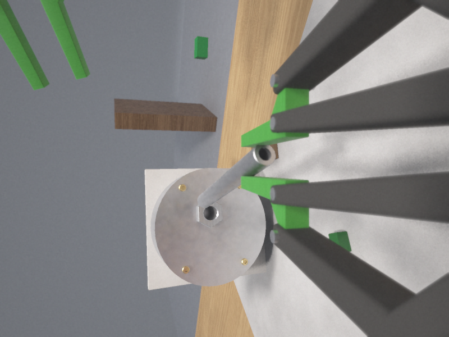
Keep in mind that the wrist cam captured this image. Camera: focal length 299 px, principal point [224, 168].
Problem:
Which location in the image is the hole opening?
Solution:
[210, 213]

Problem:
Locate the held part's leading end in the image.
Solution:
[204, 200]

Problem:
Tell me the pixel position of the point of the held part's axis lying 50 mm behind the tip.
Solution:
[225, 184]

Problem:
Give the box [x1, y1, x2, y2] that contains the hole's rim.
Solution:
[203, 206, 217, 220]

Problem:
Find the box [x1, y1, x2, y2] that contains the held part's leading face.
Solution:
[197, 193, 211, 207]

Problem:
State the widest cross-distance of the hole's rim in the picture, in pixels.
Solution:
14 px

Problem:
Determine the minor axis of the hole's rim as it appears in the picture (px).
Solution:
14 px

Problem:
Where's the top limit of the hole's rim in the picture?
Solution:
[210, 205]

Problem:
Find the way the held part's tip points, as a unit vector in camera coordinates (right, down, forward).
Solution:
[-0.32, 0.30, 0.90]

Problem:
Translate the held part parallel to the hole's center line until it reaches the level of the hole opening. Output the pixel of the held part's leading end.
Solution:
[196, 201]

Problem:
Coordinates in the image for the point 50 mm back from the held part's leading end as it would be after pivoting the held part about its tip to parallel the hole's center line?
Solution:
[226, 199]

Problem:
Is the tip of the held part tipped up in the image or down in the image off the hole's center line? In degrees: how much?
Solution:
down, 11°

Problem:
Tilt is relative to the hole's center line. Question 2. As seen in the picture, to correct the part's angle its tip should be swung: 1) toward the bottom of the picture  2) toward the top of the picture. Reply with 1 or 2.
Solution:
2

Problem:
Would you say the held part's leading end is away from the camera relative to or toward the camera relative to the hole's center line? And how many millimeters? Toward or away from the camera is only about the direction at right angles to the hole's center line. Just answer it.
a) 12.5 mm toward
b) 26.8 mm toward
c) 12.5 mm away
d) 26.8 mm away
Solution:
a

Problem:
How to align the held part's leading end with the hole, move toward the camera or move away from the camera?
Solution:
away
